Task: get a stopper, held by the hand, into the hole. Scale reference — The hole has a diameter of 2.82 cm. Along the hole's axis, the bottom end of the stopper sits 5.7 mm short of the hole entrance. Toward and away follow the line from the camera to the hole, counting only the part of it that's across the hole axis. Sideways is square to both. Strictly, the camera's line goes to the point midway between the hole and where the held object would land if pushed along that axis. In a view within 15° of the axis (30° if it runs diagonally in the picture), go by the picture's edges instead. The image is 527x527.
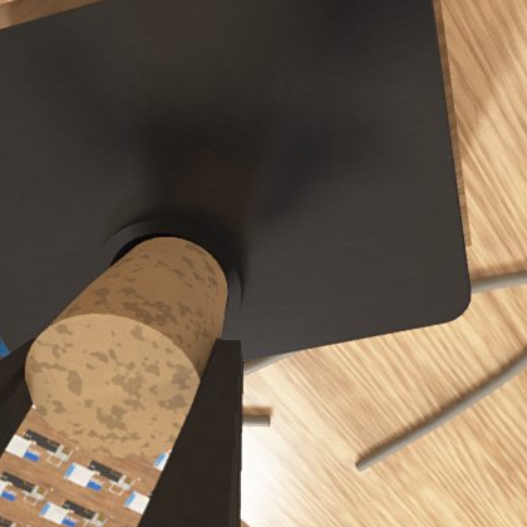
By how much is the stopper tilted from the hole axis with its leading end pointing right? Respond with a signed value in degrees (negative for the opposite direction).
0
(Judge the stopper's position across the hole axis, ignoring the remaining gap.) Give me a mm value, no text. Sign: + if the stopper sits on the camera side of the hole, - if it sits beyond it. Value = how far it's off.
5
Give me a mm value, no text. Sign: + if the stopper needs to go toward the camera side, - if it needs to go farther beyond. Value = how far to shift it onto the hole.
-5
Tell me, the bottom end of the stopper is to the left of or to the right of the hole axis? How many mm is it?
1 mm right
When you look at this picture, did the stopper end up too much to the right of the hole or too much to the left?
right
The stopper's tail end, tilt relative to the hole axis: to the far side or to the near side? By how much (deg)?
0°
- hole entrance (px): (168, 290)
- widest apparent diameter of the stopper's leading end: 111 px
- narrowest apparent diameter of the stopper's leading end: 92 px
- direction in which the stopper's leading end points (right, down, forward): [0.02, -0.50, 0.86]
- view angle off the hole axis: 31°
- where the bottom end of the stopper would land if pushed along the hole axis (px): (180, 276)
